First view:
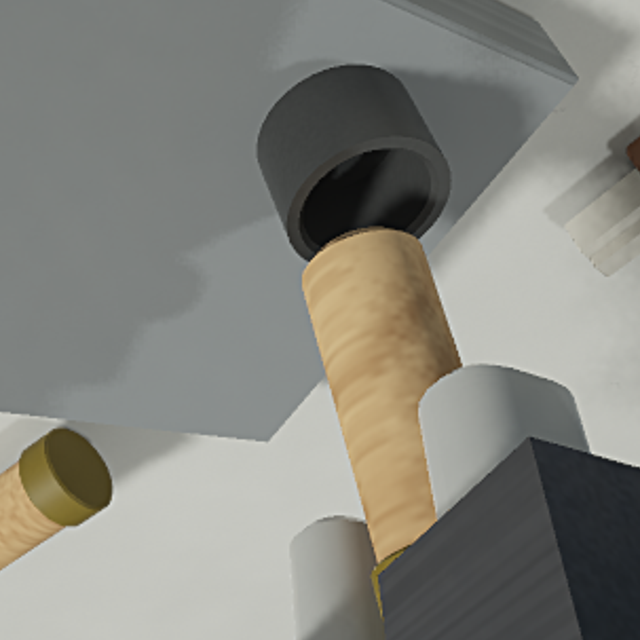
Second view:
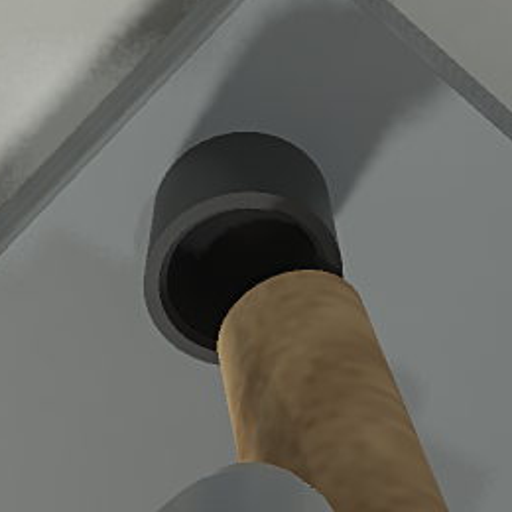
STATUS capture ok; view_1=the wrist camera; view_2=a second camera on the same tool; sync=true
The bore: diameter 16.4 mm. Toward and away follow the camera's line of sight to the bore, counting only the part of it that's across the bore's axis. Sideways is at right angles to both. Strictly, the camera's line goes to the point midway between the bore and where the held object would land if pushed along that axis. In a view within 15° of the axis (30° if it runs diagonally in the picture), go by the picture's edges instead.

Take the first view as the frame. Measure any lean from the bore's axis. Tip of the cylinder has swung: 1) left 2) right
2

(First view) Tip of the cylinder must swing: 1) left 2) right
1

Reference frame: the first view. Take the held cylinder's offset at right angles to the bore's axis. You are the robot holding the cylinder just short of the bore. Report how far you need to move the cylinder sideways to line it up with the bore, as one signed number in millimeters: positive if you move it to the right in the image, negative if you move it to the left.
+3.7 mm

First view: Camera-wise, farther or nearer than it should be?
Farther

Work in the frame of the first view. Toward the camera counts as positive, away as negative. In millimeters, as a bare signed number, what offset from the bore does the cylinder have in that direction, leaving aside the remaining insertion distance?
-3.9

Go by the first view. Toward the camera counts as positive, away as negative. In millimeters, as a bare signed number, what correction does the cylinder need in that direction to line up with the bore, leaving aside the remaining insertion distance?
3.9

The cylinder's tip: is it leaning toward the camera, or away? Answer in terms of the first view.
toward
